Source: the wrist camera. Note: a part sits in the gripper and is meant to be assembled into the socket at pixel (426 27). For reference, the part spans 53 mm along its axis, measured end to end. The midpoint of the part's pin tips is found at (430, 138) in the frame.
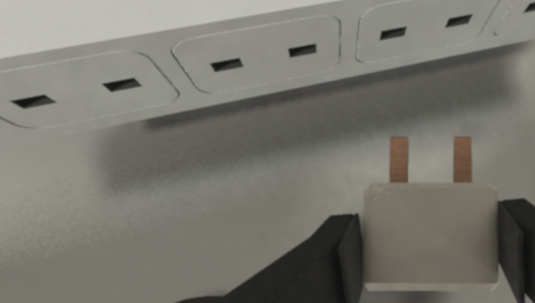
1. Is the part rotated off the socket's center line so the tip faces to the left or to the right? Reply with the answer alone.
Right
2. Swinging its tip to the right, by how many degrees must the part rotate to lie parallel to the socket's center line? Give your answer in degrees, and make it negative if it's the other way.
-16
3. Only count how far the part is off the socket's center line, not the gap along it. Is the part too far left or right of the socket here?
left
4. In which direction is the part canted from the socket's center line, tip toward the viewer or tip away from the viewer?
Away
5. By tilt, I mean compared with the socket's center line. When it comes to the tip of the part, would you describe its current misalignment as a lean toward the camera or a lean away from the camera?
Away
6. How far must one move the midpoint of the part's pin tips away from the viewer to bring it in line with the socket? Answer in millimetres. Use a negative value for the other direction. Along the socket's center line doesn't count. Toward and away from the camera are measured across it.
-18
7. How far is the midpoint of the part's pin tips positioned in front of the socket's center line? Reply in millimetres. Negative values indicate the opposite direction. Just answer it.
-18
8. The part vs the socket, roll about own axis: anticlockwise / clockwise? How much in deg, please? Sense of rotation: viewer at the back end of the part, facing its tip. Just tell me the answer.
Anticlockwise, 12°
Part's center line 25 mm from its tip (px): (430, 208)
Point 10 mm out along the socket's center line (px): (435, 56)
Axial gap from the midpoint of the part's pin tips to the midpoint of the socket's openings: 30 mm
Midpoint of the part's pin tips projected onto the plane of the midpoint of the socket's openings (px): (406, 57)
